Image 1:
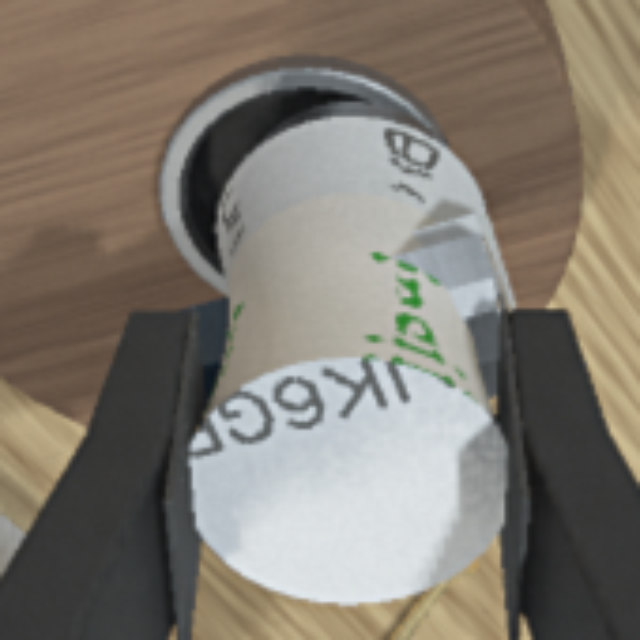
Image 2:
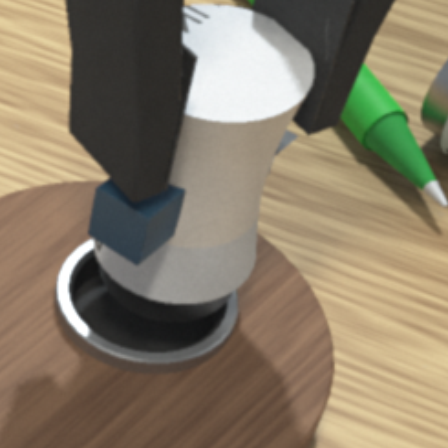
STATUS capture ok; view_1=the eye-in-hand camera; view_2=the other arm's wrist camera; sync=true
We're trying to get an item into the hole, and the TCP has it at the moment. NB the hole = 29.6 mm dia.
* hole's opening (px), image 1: (308, 200)
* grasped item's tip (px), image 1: (353, 194)
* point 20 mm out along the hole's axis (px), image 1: (303, 298)
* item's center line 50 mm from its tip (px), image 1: (349, 476)
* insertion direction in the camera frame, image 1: [-0.02, -0.56, 0.83]
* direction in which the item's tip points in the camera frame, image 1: [-0.02, -0.56, 0.83]
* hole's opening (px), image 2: (147, 292)
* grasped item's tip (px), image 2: (166, 274)
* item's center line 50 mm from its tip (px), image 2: (217, 68)
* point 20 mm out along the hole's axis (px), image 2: (164, 218)
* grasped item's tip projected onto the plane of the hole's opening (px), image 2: (165, 278)
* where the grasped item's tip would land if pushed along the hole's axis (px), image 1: (353, 189)
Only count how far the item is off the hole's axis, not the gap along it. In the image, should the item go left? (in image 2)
Yes
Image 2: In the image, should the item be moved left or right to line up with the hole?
Left
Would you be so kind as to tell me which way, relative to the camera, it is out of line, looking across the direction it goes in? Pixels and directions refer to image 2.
Away from the camera
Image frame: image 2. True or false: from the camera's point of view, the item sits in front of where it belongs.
False
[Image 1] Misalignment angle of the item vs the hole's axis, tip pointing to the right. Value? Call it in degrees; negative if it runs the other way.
0
